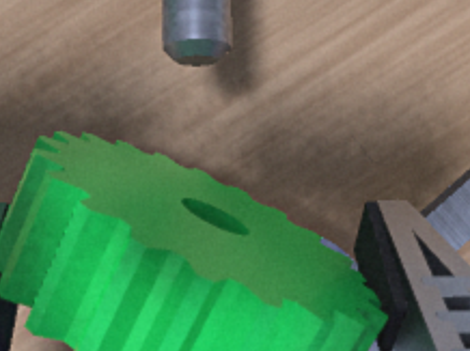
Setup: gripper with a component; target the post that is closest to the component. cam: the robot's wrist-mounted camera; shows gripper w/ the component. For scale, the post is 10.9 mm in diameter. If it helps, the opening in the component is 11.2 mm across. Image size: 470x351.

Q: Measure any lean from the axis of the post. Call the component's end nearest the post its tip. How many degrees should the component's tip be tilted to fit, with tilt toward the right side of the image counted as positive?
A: -26°

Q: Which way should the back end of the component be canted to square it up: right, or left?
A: It should be canted right.

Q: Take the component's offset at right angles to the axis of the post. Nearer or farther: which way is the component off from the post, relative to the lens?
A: Nearer

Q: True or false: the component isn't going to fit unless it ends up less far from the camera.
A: False

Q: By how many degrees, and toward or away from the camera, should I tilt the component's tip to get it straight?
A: 17 degrees, away from the camera.

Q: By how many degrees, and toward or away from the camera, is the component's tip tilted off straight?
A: 17 degrees, toward the camera.

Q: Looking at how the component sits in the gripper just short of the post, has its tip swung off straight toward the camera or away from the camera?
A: Its tip has swung 17° toward the camera.

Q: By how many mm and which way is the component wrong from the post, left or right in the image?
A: 2.5 mm right

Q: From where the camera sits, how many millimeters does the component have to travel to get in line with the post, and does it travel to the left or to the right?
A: 2.5 mm, to the left

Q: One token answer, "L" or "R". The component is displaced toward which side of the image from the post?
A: R
